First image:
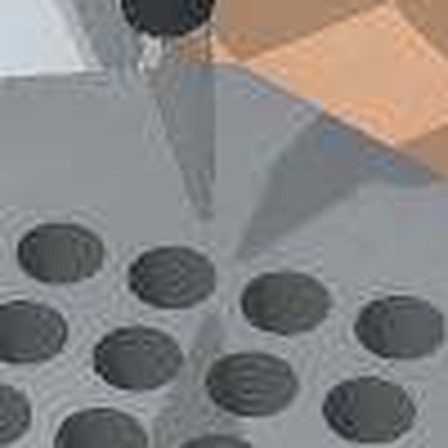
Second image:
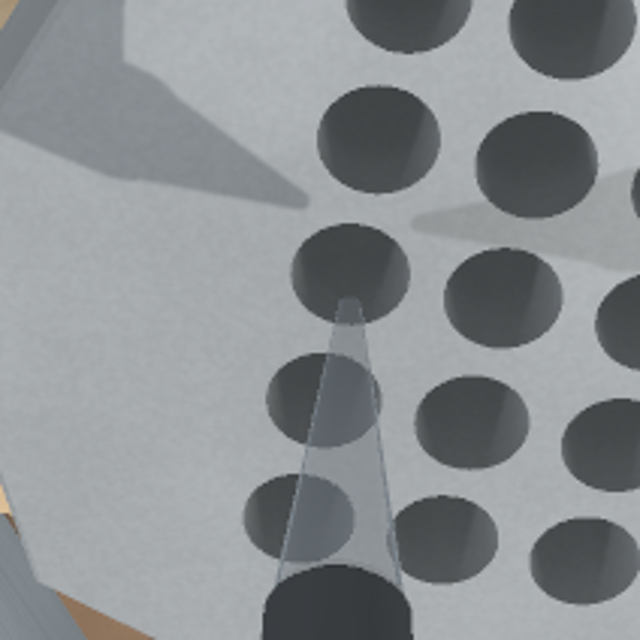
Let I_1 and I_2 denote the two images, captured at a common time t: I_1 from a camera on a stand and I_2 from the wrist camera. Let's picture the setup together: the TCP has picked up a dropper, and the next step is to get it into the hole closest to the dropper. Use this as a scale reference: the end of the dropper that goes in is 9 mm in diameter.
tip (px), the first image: (204, 216)
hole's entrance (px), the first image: (172, 277)
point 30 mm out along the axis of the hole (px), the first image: (173, 82)
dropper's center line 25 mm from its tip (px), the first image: (175, 47)
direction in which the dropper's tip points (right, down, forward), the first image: [0.18, 0.75, 0.64]
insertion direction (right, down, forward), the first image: [0.05, 0.73, 0.68]
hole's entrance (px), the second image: (350, 275)
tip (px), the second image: (349, 305)
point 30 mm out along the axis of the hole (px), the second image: (347, 506)
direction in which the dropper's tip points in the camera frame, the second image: [0.04, -0.54, 0.84]
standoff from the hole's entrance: 10 mm
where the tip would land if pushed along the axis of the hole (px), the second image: (350, 238)
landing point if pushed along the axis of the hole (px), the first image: (204, 280)
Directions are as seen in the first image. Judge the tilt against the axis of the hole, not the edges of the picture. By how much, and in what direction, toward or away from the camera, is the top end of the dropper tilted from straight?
2.0° away from the camera
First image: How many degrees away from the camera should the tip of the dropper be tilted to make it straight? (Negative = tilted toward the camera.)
2.0°
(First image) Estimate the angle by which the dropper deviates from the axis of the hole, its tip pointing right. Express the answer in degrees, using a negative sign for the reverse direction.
7.8
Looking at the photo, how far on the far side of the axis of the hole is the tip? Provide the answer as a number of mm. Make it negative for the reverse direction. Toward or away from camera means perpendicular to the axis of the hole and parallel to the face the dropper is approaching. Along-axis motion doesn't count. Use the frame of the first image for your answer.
0
